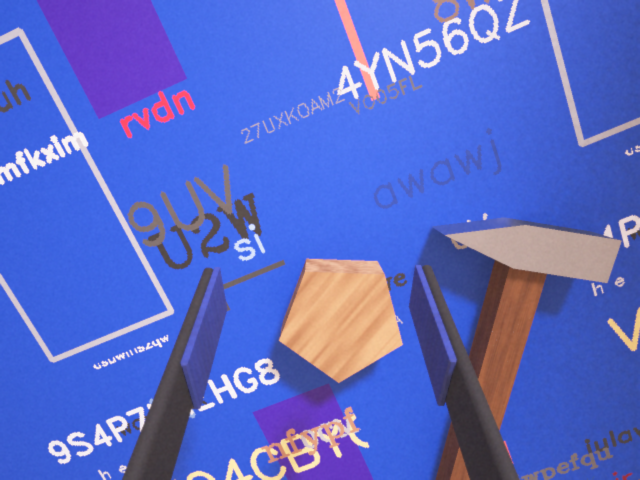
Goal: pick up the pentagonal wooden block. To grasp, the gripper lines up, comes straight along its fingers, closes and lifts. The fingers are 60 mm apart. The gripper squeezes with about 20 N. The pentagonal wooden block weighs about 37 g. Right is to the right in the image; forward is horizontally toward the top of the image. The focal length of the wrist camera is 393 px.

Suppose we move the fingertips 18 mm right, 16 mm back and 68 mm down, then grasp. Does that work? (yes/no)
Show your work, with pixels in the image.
Open fingertips: [293, 271] and [414, 269]
Their height above the table: 20 mm
Way in: clear.
The fingers overlap it by 7 mm from their tips.
Width at the pads: 44 mm
Once gripped, the pads press on it about 20° from head-on.
Weight: about 37 g
Center of mass: [340, 314]
The pads can hold that.
Answer: yes

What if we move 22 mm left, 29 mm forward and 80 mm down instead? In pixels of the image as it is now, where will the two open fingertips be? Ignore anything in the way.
[213, 179] and [333, 178]

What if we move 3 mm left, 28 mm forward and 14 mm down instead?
[221, 197] and [398, 195]
